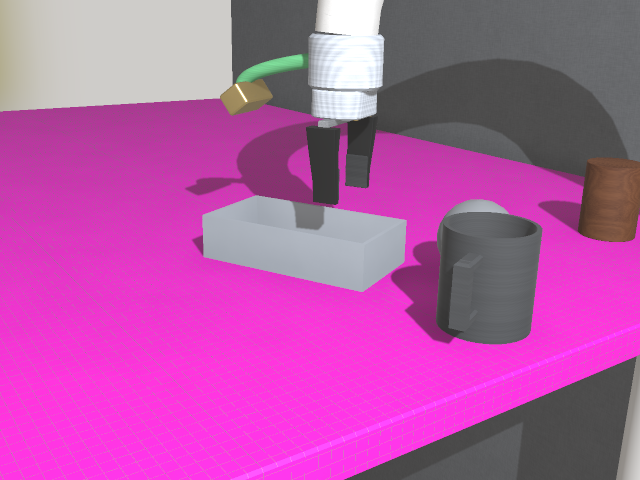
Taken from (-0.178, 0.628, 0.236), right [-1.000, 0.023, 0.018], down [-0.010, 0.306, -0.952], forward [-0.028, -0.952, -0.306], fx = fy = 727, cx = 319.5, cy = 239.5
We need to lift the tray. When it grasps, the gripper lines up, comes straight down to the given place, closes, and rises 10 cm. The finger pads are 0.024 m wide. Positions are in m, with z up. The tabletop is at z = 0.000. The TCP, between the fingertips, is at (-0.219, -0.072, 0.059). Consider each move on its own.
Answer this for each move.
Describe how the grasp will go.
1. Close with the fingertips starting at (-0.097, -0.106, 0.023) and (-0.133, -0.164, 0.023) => The fingers miss it, and close on air.
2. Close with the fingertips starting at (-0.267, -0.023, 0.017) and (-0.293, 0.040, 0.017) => A finger hits the tray on the way in.
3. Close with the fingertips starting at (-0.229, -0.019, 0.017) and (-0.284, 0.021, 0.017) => It's held firmly, and lifts cleanly.
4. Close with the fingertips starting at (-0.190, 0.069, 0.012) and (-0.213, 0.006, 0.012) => It's held firmly, and lifts cleanly.
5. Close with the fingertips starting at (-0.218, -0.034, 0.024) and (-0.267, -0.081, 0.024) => It's held firmly, and lifts cleanly.
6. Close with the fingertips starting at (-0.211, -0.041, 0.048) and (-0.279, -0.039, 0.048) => The fingers miss it, and close on air.
